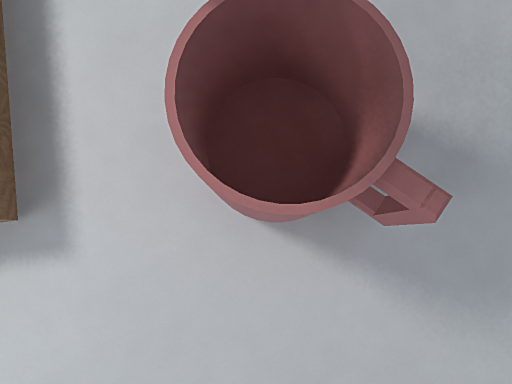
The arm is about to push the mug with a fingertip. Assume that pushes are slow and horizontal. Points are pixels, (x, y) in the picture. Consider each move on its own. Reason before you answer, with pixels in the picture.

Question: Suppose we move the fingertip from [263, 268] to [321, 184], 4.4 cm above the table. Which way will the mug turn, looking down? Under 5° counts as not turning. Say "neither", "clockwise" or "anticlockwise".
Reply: Center of mass: [290, 136]
Looking along the push, its line passes 2.4 cm right of the center of mass.
Pushing on the right turns it counterclockwise.
Answer: anticlockwise

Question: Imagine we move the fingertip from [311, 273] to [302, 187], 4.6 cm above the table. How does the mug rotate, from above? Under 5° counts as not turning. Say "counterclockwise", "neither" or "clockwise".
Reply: Center of mass: [290, 136]
Looking along the push, its line passes 0.3 cm right of the center of mass.
That leaves almost no lever to turn it.
Answer: neither
